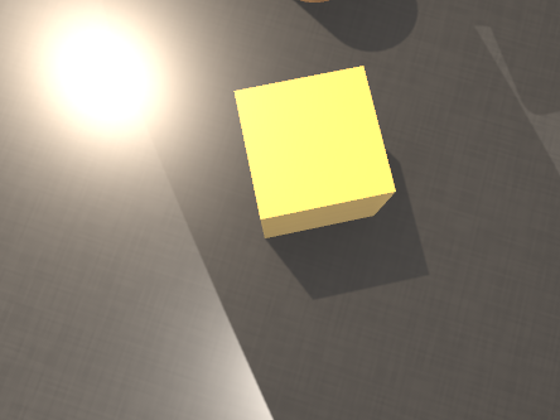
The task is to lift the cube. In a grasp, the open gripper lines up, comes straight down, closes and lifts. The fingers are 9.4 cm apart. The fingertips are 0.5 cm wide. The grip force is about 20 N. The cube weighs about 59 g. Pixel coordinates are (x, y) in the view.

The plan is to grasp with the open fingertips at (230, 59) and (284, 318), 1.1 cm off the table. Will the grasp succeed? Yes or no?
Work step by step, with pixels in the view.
Way in: clear.
The fingers overlap it by 2.9 cm from their tips.
Width at the pads: 4.0 cm
Once gripped, the pads press on it head-on.
Weight: about 59 g
Center of mass: (310, 158), 2.0 cm horizontally from the middle of where it's gripped
The pads can hold that.
Answer: Yes
